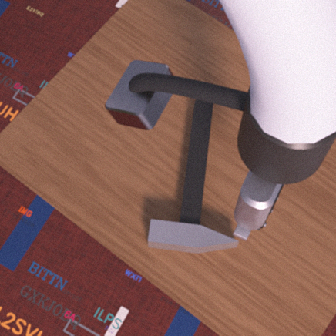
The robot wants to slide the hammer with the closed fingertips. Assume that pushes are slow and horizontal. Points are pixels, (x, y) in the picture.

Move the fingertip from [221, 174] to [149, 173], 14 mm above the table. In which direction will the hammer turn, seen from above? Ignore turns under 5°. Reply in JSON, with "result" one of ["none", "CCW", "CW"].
{"result": "CCW"}
